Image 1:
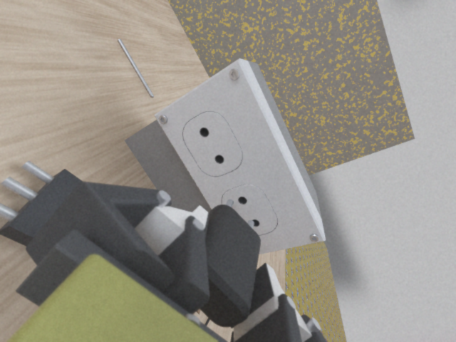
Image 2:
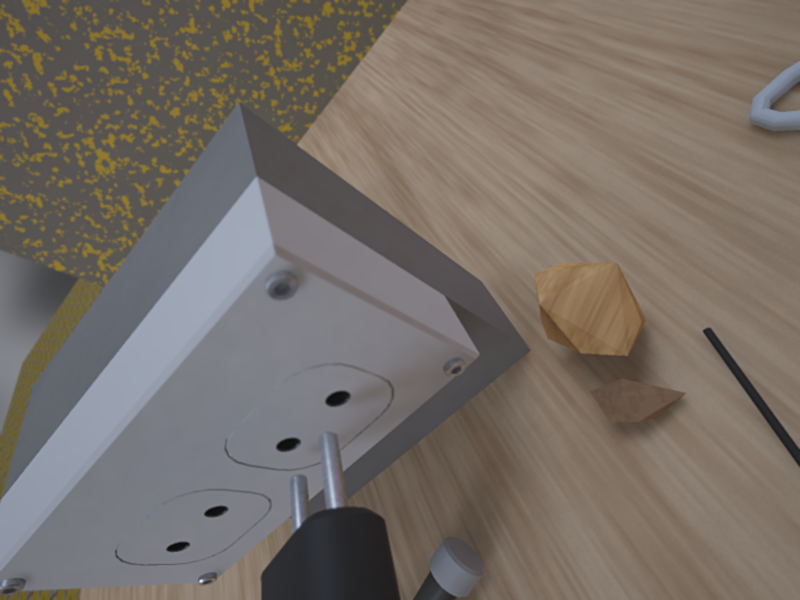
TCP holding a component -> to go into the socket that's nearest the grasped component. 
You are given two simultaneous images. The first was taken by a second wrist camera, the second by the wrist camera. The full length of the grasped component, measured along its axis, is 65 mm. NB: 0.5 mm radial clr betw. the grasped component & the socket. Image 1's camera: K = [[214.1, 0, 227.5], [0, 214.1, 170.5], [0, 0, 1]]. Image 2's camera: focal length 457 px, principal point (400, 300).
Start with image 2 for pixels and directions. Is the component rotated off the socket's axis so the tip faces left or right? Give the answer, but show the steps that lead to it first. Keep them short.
Tip at (312, 457)
20 mm back along its center line: (321, 546)
If it were straight, that would be at (331, 543)
The difference has a component of 10.4 px left
At about 5.03 px/mm, that's 10.4 / 5.03 = 2.1 mm
Its back end leans asin(2.1 / 20) = 6° that way, so its tip points right
=> right

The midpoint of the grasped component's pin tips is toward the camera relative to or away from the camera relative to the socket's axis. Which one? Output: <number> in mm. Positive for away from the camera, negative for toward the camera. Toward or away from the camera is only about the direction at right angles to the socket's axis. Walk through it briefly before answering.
Image 2: tip at (312, 457), socket at (312, 422)
Image 1: tip at (240, 212), socket at (249, 212)
Let g be the gap along the axis, d the offset away from image 2's camera, and s the offset to the right in image 2
s ≈ -1.9 mm
In image 2 it looks 7.8 mm out along the axis: 0.84 g + 0.54 d + 0.01 s = 7.8
In image 1 it looks -5.0 mm across the axis (right is positive): -1.0 d - 0.05 s = -5.0
Solving: g = 6.0 mm, d = 5.1 mm
=> 5.1

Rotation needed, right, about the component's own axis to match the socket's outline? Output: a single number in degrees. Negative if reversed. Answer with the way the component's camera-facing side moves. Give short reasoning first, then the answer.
Across its tip, its midline runs from (303, 457) to (320, 457)
Matched to the socket, that would run from (305, 455) to (319, 459)
So it's rolled about 17° left
=> 17
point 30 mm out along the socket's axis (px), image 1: (239, 242)
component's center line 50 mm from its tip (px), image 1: (219, 267)
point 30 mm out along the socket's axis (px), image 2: (342, 550)
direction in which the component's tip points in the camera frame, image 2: [-0.23, -0.68, 0.70]
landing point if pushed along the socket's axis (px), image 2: (307, 435)
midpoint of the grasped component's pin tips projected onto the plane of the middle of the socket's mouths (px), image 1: (242, 207)
